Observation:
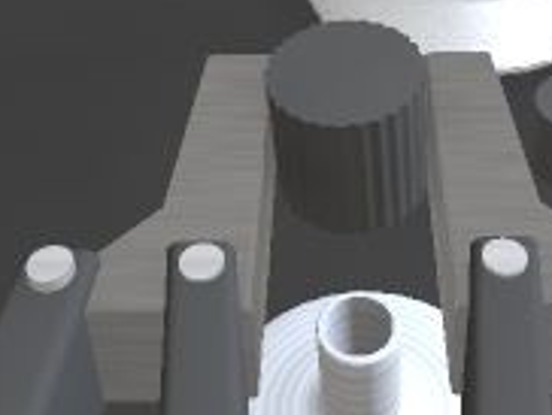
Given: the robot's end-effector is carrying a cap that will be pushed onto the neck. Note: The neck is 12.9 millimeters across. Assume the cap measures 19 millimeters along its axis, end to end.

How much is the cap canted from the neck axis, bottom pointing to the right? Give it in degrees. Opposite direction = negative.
+2

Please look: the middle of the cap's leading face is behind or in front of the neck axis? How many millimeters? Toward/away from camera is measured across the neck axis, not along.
Behind, 0.8 mm

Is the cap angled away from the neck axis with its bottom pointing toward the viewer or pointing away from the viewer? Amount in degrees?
Away, 1 degree
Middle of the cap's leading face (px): x=354, y=175
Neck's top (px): x=358, y=325
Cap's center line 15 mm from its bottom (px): x=346, y=92
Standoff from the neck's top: 30.7 mm
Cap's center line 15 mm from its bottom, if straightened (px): x=350, y=90
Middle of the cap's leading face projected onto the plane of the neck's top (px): x=360, y=321
